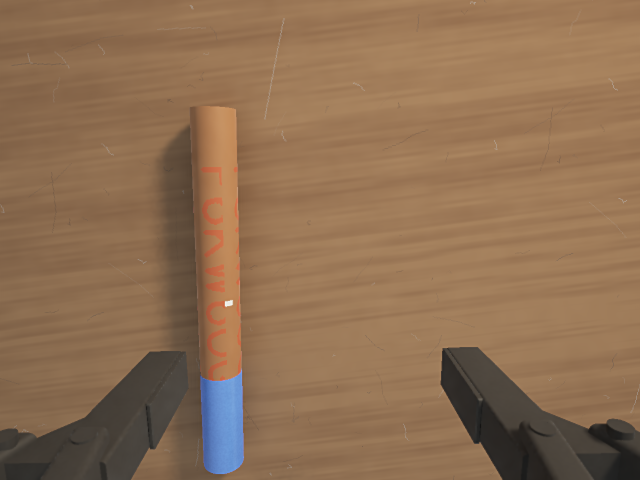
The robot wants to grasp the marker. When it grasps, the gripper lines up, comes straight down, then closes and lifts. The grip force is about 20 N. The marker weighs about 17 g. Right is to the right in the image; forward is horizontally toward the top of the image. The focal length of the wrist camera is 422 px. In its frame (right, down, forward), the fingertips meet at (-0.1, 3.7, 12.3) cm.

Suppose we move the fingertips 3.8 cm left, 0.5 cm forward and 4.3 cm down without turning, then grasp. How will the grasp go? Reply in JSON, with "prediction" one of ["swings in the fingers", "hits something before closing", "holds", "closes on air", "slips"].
{"prediction": "holds"}

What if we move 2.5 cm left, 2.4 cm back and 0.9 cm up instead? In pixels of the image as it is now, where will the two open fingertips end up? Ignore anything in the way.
(92, 464) and (356, 459)
